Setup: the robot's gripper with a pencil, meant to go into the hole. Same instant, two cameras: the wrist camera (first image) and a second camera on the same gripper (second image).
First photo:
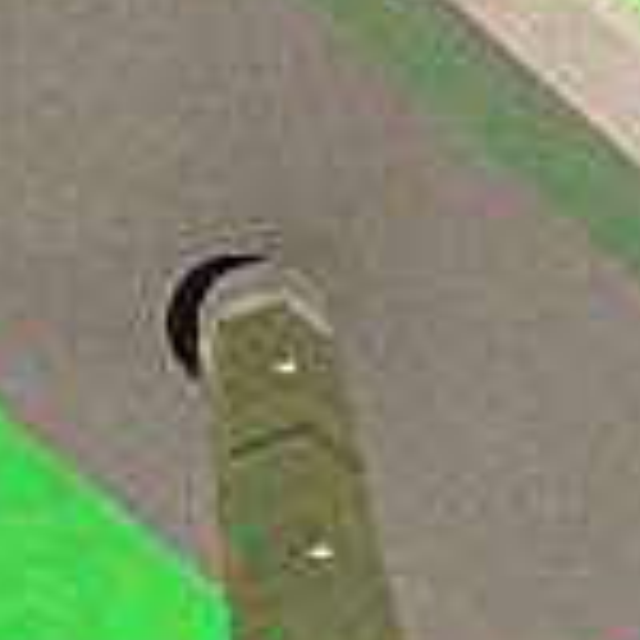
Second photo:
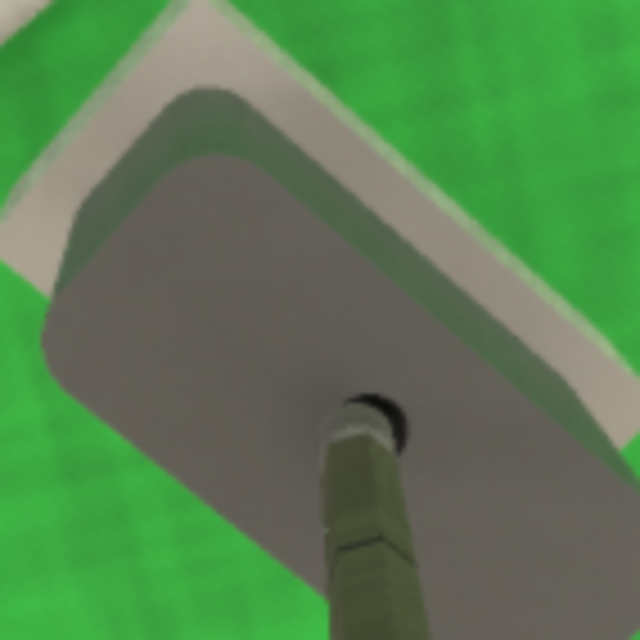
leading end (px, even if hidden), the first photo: [262, 322]
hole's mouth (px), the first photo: [237, 324]
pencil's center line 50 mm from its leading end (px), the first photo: [312, 632]
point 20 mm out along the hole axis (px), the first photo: [226, 428]
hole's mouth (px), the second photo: [368, 431]
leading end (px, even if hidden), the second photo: [354, 434]
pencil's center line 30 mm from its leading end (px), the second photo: [370, 568]
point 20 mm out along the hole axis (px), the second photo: [395, 514]
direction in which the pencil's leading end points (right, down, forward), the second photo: [0.06, -0.31, 0.95]
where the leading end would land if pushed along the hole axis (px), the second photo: [354, 433]
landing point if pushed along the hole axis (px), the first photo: [262, 321]

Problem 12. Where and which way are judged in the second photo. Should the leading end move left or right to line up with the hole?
right

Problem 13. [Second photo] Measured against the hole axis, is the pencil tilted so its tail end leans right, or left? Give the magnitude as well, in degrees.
left, 3°

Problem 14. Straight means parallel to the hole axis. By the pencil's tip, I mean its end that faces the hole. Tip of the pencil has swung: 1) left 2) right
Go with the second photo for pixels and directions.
2
